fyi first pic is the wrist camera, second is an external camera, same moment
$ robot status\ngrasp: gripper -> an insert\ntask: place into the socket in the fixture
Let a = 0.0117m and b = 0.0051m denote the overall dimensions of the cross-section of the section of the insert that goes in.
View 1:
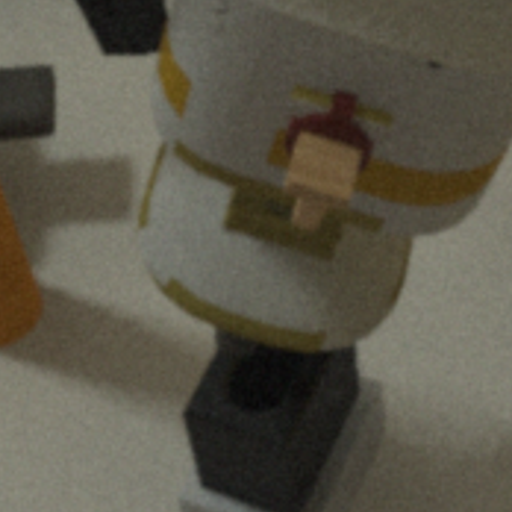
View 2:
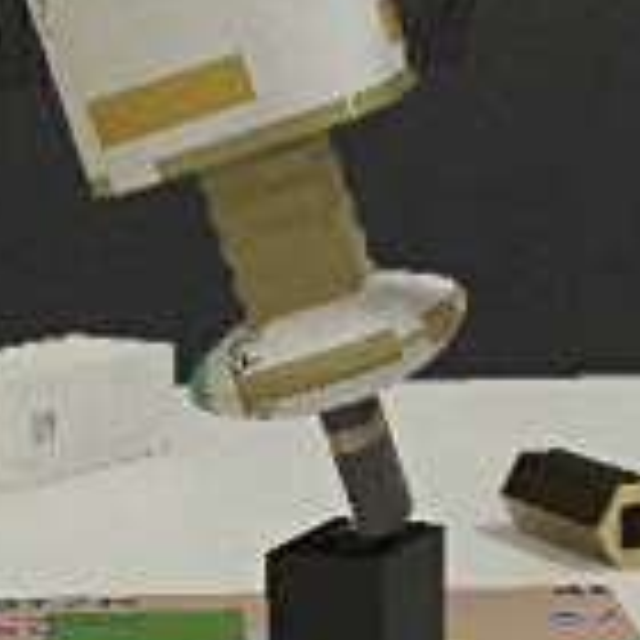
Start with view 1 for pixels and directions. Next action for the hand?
Tilt the insert's rear end 17 degrees left and 3 degrees to the far side, pivoting on its tip. Twist it 12 degrees clockwise, as seen from its rear end. Shift the insert 2.2 mm right and 4.9 mm to the near side. Then slide it straight in.
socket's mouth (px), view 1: (269, 360)
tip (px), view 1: (241, 317)
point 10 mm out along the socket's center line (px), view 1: (261, 311)
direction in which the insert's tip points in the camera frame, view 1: [-0.23, 0.55, 0.80]
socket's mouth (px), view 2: (357, 536)
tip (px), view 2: (388, 522)
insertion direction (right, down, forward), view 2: [0.02, 0.99, 0.17]
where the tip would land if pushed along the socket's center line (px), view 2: (388, 543)
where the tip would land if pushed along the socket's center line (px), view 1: (243, 328)
